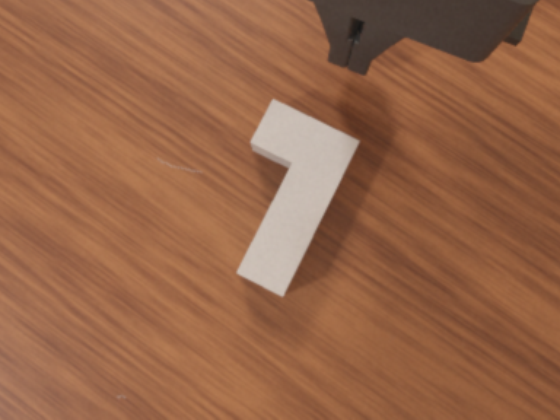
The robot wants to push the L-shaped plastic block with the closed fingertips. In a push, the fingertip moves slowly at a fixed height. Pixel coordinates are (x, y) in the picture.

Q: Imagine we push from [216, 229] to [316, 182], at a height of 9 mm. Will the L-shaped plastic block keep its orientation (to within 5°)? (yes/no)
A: no
